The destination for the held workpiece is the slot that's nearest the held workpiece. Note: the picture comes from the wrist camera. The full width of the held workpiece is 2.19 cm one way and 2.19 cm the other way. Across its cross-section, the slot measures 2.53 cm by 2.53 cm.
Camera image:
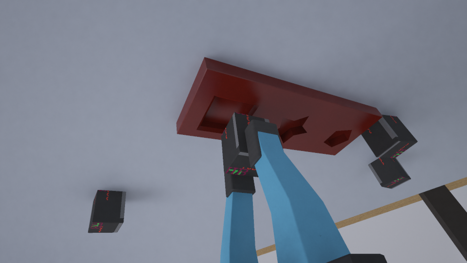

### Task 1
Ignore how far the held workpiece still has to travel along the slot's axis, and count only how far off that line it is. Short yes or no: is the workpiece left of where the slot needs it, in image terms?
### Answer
No

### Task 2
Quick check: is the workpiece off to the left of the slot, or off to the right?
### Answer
It's off to the right.

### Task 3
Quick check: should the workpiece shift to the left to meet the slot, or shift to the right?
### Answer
It should shift to the left.

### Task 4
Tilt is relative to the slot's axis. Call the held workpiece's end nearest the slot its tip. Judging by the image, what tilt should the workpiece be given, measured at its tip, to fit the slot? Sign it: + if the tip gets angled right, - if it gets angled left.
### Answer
-6°

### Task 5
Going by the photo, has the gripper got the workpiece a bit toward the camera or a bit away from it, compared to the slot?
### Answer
A bit away from the camera, 5 mm.

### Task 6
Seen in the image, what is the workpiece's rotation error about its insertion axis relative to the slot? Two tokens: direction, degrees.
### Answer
anticlockwise 4
